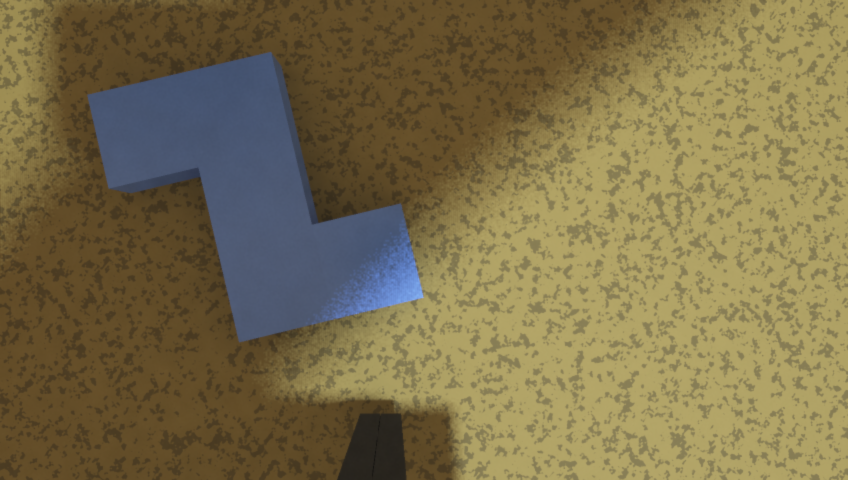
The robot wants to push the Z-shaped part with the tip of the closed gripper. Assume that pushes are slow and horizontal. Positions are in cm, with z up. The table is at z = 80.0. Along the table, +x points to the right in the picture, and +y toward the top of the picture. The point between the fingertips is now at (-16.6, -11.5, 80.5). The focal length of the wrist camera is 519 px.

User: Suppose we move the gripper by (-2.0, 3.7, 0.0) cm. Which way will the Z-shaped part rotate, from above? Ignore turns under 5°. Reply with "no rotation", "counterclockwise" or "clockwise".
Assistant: no rotation
